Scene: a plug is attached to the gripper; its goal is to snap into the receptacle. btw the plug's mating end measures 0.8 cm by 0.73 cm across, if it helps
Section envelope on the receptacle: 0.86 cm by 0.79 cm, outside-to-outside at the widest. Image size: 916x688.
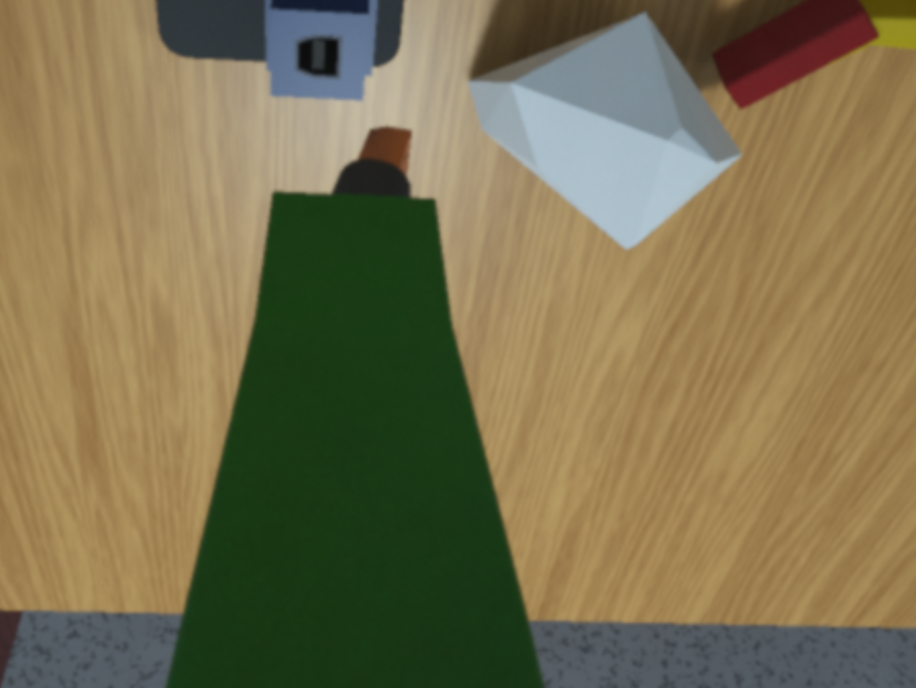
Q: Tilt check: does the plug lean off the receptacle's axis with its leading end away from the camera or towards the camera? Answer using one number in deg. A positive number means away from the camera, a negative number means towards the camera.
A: 3
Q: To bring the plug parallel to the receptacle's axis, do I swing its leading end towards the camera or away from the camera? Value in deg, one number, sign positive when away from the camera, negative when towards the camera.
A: -3
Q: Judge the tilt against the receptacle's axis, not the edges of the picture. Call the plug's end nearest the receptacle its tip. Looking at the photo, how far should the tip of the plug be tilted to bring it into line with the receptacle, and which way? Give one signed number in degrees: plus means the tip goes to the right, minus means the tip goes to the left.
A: -12°
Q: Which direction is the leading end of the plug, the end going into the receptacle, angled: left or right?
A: right
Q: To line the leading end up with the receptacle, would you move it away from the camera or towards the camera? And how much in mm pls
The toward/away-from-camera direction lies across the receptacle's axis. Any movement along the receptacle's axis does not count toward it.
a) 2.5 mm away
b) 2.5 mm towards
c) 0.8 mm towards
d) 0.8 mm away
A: d
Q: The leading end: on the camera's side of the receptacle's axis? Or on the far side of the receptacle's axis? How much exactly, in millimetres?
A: 0.8 mm to the camera's side
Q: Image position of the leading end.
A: [389, 145]
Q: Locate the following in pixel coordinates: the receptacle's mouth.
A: [318, 56]
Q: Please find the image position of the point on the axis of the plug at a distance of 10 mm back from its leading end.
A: [377, 177]
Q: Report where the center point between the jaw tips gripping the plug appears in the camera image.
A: [350, 262]
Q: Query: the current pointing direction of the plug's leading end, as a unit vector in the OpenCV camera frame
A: [0.20, -0.57, 0.80]
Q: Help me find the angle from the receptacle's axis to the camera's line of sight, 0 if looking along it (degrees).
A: 30
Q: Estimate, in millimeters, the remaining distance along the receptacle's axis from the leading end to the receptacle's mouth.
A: 30.4 mm
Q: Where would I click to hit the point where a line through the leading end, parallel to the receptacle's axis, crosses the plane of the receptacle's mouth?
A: [386, 55]
